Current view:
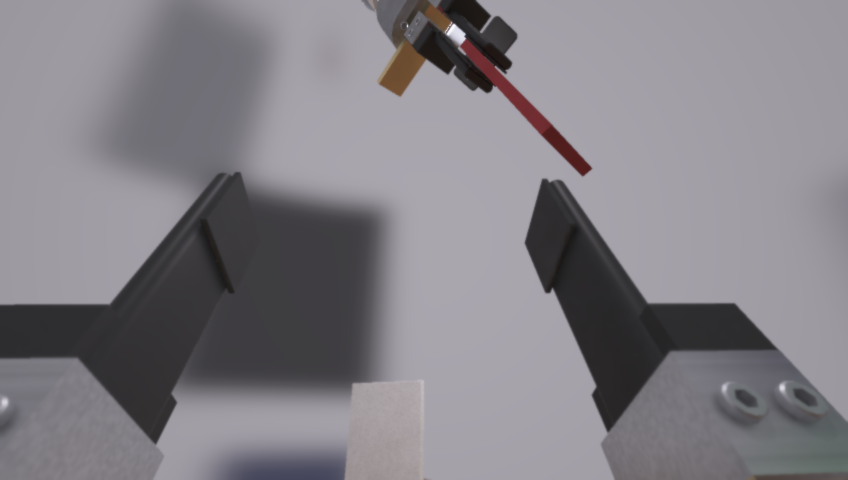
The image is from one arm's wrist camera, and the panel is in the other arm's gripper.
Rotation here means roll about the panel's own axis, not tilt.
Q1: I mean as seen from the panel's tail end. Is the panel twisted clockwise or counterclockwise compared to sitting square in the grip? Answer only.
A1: counterclockwise
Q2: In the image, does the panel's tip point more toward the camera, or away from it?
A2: toward
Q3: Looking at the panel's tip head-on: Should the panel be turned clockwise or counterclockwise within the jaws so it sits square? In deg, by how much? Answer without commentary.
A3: 4 degrees counterclockwise
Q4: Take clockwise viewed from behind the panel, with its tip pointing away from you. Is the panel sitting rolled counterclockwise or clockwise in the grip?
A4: counterclockwise
